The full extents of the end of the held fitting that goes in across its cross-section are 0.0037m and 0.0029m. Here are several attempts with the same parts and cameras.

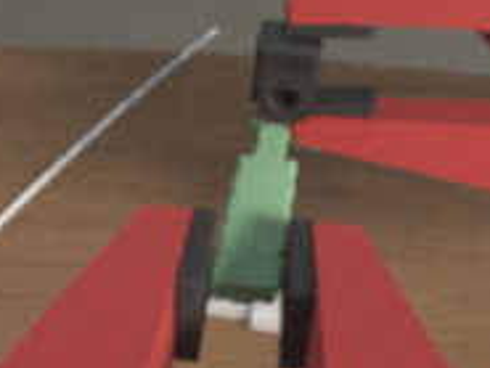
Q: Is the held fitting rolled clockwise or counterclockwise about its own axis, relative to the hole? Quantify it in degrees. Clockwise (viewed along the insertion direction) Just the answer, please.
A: Counterclockwise, 2°
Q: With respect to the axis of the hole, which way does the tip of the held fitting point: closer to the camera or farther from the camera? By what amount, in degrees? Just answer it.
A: Closer, 7°
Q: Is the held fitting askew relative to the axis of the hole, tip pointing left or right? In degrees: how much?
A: Right, 3°

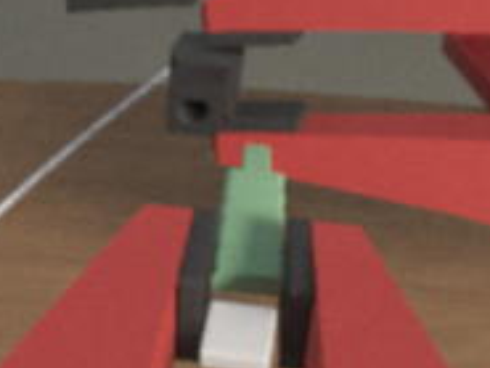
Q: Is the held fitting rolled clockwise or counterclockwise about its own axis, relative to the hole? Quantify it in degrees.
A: 0°
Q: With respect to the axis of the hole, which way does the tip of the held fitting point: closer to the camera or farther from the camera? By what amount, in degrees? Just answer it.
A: Closer, 2°
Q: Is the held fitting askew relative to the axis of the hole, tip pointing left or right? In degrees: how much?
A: Left, 1°

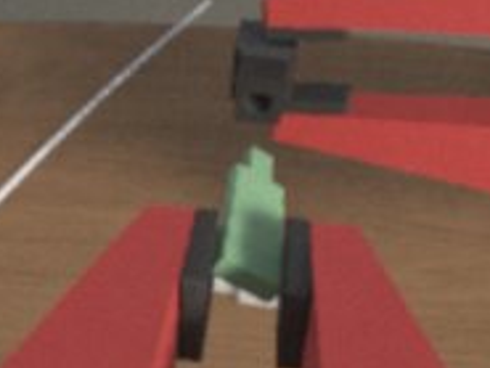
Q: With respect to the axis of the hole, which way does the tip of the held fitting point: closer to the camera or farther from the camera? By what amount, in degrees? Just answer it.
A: Farther, 7°
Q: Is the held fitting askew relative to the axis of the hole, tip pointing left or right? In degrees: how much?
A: 0°

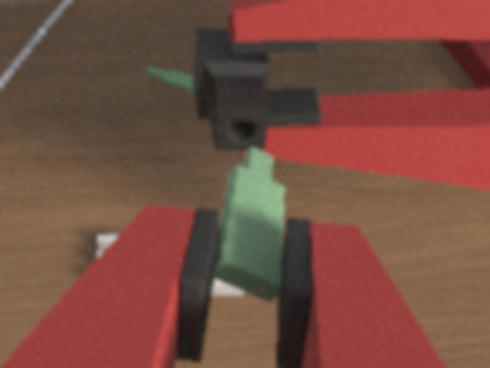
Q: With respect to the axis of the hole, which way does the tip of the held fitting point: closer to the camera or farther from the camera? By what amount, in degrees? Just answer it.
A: Farther, 15°
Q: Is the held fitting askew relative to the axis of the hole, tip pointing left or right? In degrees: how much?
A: Right, 8°

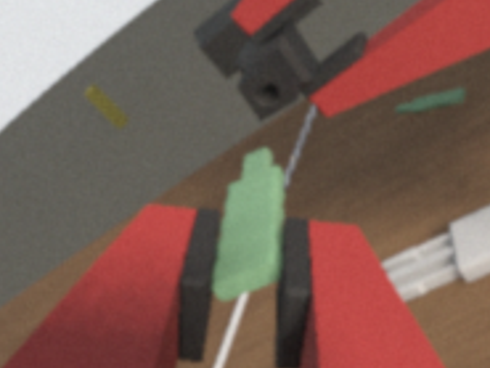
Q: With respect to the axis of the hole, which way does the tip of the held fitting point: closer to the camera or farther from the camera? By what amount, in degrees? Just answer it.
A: Farther, 5°
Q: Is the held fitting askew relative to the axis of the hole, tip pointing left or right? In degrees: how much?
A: Left, 4°

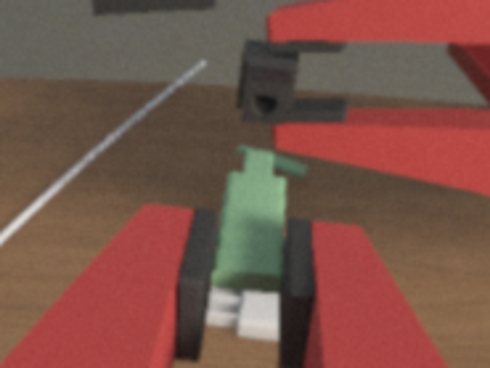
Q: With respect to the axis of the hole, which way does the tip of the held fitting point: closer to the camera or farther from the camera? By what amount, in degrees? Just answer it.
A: 0°
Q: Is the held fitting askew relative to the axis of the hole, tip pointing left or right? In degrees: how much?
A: 0°

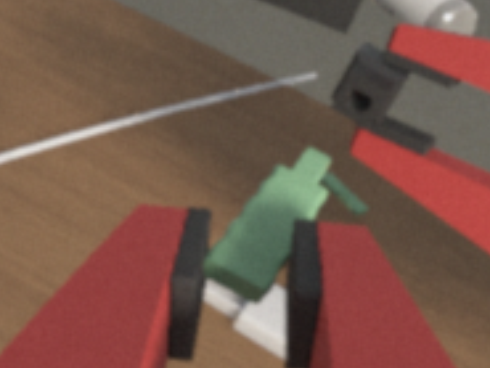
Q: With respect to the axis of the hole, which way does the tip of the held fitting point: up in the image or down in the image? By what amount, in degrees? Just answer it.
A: Up, 7°
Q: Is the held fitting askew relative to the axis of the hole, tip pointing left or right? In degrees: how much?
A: Right, 4°
